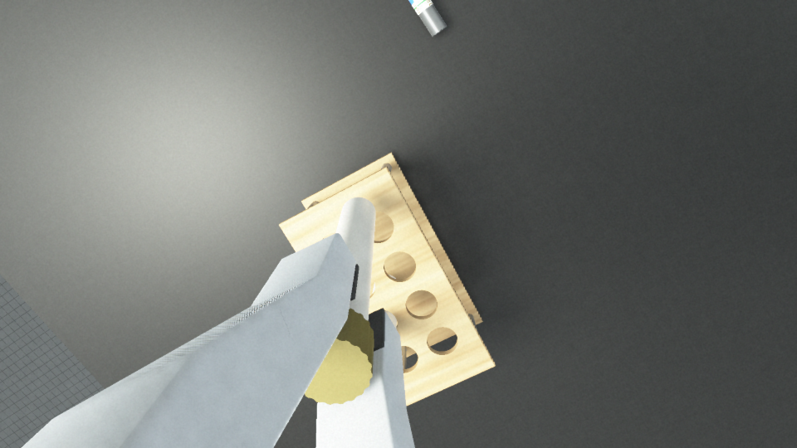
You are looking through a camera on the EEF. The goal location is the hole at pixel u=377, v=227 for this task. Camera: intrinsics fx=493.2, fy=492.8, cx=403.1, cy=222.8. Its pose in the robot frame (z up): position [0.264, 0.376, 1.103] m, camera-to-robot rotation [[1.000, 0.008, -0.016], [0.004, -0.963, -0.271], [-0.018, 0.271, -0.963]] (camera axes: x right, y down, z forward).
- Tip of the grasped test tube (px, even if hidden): (359, 212)
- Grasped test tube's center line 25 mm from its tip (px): (355, 236)
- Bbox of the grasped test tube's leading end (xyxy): [343, 198, 374, 226]
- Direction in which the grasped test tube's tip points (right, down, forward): [-0.03, -0.36, 0.93]
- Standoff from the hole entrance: 11.8 mm
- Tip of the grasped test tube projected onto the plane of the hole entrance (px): (361, 205)
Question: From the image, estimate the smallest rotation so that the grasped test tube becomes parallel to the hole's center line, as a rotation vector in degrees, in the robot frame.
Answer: [-5, -3, 0]
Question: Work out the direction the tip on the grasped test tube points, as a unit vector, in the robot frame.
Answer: [-0.05, 0.09, -0.99]
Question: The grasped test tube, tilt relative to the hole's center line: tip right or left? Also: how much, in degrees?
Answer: Left, 4°
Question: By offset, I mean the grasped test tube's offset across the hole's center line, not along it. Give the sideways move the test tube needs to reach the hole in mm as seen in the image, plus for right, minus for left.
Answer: +9.0 mm
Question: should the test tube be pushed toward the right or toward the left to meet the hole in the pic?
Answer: toward the right
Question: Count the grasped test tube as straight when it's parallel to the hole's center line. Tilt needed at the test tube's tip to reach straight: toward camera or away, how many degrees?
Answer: Away, 4°
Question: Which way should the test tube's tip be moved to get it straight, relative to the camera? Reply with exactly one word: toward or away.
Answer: away
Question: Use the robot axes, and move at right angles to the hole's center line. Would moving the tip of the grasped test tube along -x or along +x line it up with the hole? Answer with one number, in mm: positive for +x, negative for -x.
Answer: 6.3
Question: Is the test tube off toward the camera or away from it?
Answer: toward
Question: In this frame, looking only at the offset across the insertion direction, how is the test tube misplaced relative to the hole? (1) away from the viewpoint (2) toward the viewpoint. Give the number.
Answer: 2
